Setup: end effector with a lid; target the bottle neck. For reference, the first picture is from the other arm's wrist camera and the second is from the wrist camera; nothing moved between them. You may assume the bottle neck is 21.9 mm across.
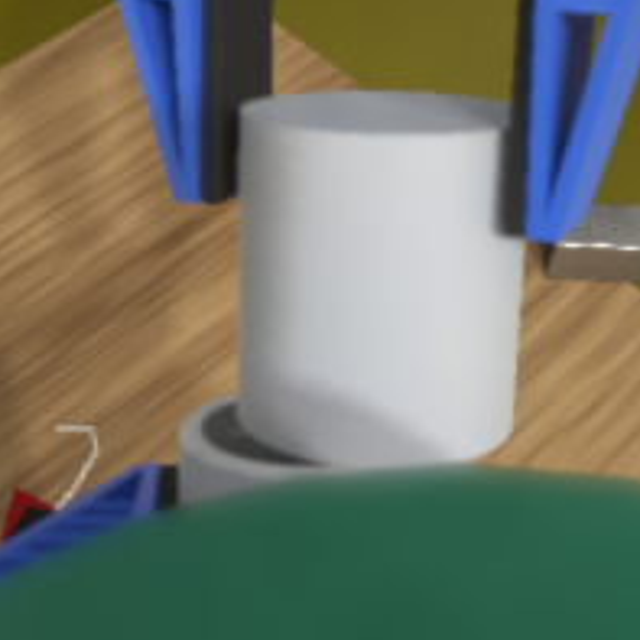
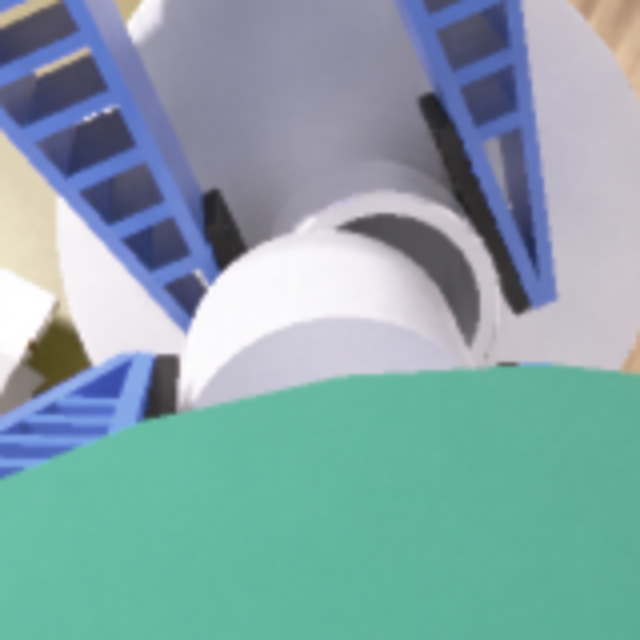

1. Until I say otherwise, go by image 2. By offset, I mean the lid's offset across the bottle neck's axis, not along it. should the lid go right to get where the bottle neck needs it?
yes
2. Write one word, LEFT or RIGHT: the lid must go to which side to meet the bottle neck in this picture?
RIGHT
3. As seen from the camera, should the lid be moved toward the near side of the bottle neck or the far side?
near
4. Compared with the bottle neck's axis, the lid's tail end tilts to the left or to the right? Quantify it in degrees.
0°
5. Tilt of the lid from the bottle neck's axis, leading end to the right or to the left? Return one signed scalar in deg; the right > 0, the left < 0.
0
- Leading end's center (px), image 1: (372, 417)
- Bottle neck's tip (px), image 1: (296, 428)
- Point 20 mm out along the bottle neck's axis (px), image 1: (301, 217)
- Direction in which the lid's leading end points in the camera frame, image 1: [0.00, 0.96, 0.27]
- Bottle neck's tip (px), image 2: (384, 308)
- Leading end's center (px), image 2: (323, 364)
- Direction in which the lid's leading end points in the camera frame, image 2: [-0.02, -0.16, 0.99]
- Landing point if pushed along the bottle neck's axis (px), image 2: (323, 364)
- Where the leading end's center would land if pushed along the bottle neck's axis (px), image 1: (372, 418)
